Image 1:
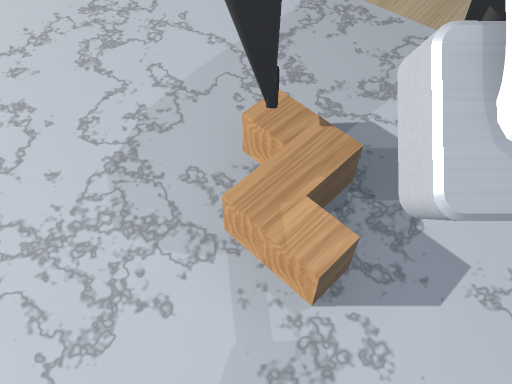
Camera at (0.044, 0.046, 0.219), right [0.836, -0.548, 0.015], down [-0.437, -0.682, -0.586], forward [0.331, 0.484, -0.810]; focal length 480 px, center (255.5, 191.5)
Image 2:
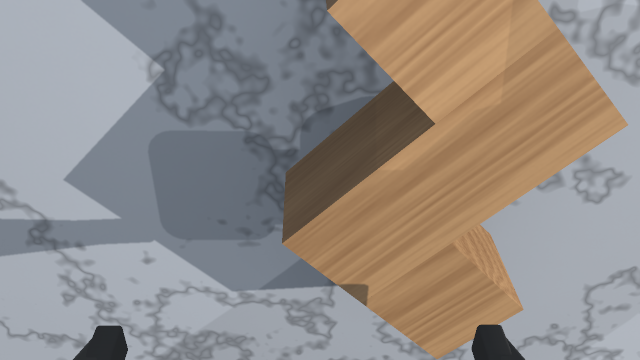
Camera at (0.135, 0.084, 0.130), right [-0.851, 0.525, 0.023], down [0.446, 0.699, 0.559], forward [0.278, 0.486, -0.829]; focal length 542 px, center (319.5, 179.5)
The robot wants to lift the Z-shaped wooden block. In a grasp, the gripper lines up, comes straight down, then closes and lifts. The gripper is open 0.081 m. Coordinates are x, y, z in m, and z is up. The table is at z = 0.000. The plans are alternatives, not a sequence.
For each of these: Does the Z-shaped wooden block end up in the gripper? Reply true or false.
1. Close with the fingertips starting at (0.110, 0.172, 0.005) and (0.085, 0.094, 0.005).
false
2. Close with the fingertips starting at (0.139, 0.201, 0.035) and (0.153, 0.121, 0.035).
false
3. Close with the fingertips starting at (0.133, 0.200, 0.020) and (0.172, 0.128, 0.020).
true
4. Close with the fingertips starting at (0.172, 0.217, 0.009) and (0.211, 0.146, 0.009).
false
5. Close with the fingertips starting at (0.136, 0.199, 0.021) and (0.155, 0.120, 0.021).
true
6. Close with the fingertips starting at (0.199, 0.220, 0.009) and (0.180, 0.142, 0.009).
false
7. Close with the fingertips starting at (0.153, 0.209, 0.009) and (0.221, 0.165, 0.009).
false
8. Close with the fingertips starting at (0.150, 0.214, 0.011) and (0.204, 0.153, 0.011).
false
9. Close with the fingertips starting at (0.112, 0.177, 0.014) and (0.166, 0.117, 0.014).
true
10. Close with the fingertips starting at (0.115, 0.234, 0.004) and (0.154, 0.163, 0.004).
false
